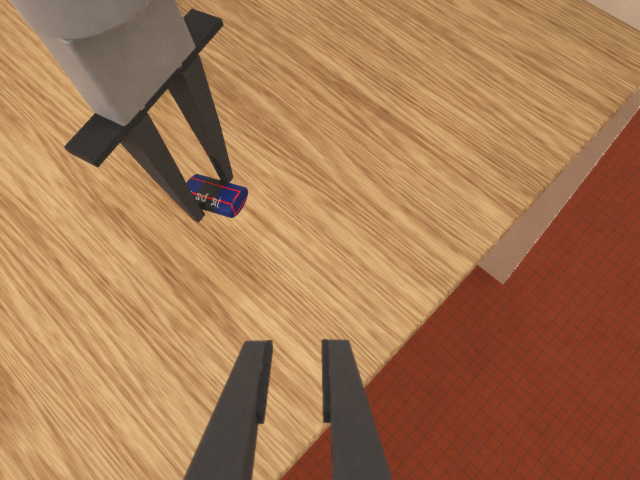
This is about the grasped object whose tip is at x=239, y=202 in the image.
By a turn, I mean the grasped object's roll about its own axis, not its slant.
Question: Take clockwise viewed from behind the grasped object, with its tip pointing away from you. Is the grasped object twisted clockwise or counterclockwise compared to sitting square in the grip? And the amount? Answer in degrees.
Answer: counterclockwise, 9.0°

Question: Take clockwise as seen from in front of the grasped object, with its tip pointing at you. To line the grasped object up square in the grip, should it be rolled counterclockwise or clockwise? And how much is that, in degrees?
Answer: counterclockwise, 9.0°

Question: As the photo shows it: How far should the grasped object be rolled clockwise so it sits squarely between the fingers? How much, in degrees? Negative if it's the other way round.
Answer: -9.0

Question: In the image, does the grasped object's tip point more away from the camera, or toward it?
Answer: toward
